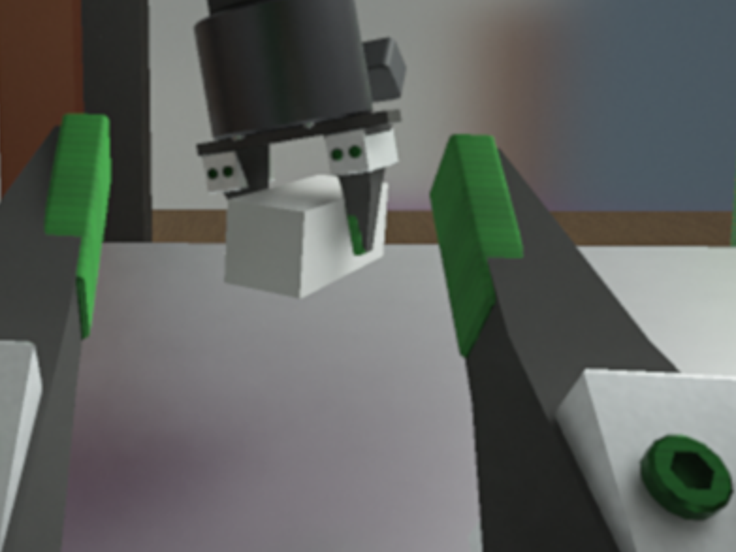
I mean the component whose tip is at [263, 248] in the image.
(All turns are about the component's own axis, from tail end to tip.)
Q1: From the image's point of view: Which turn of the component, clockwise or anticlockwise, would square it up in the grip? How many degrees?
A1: anticlockwise, 14°
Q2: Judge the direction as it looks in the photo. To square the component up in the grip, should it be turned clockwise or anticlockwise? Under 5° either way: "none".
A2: anticlockwise
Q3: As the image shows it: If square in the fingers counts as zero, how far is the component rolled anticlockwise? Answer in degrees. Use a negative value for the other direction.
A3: -14
